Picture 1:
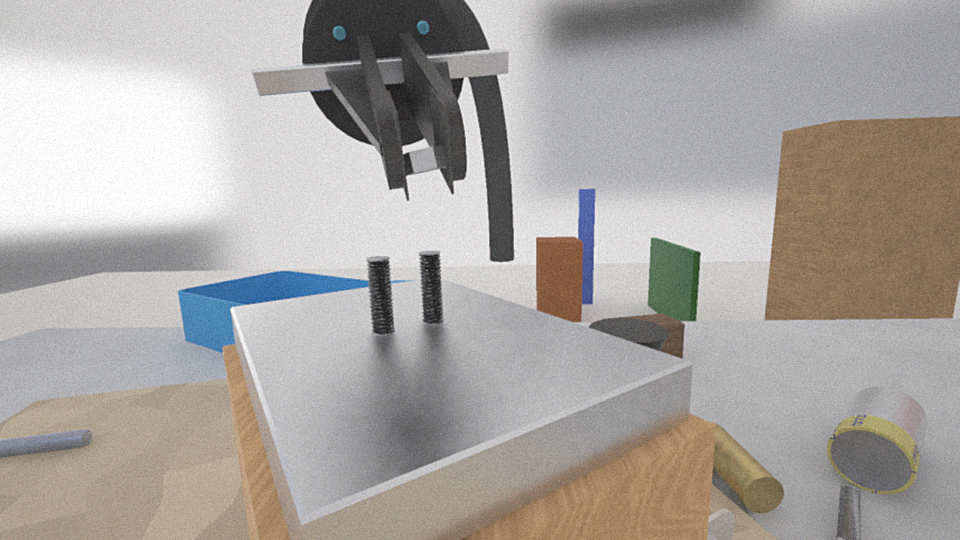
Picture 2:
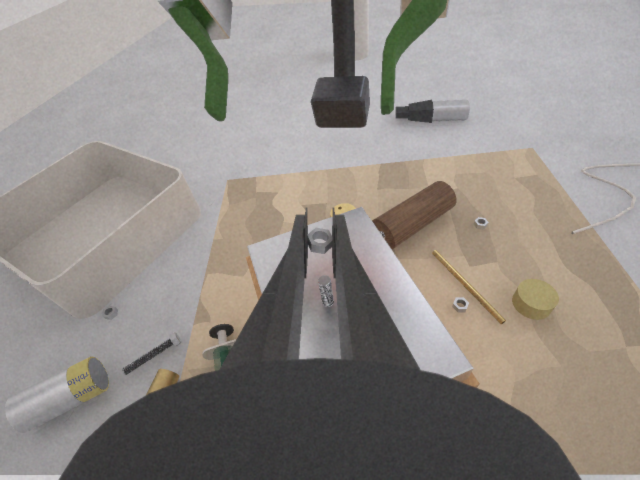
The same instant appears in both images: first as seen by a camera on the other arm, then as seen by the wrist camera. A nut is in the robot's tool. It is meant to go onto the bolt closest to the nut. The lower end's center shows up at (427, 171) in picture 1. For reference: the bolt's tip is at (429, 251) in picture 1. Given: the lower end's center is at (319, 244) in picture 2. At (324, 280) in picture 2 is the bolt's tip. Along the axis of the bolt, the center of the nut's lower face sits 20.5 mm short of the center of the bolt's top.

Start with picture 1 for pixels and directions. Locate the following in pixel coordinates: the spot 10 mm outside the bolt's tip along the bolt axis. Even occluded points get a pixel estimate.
(427, 213)

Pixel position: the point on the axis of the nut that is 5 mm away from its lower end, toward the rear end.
(422, 150)

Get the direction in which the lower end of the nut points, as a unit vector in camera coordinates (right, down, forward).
[0.21, 0.95, 0.21]

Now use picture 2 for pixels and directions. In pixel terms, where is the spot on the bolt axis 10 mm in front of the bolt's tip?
(322, 267)

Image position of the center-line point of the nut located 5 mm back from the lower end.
(320, 237)

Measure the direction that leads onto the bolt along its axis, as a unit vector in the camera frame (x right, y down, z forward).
[0.11, 0.66, 0.75]

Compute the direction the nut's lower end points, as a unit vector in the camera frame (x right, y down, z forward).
[-0.08, 0.65, 0.75]

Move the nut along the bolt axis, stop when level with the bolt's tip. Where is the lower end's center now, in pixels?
(324, 273)

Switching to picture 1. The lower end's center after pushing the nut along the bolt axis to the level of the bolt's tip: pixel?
(431, 253)

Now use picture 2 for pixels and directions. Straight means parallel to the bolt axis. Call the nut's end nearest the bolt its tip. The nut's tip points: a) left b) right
a

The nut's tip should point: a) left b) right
b

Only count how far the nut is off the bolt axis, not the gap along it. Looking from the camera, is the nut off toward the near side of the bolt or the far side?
Far side

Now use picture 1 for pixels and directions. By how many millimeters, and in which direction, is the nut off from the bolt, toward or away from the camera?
3.9 mm toward the camera

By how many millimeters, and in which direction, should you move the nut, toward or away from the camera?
3.9 mm away from the camera
